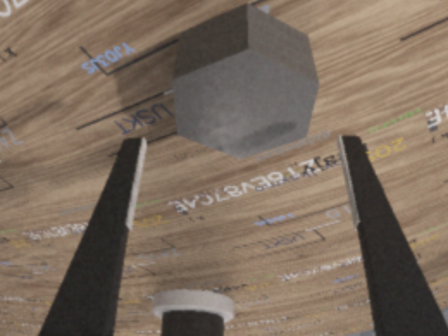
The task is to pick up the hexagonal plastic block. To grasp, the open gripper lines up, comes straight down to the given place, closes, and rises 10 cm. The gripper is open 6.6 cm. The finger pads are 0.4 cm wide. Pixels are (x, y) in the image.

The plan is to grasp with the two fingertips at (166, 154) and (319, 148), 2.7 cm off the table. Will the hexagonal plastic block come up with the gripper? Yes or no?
No
